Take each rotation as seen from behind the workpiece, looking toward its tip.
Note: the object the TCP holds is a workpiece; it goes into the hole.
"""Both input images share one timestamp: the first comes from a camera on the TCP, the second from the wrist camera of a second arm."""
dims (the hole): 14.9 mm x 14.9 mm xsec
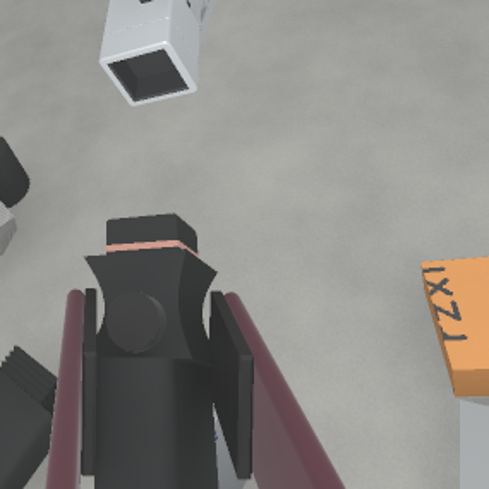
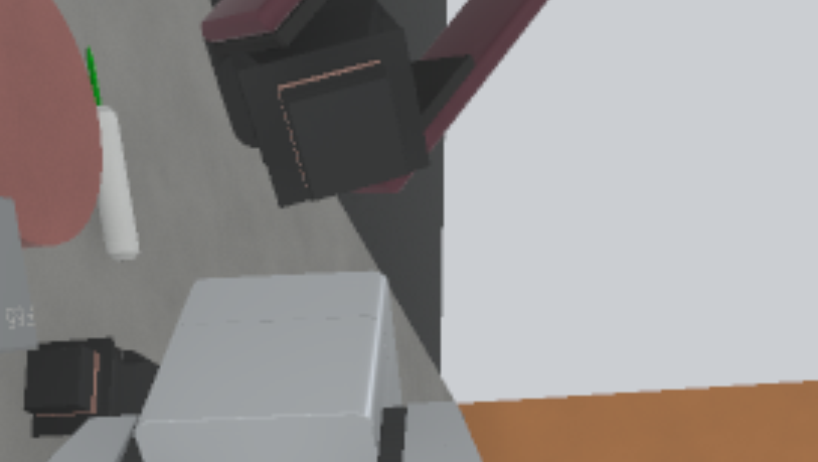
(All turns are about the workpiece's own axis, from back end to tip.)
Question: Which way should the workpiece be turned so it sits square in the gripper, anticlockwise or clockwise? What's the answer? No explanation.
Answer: clockwise
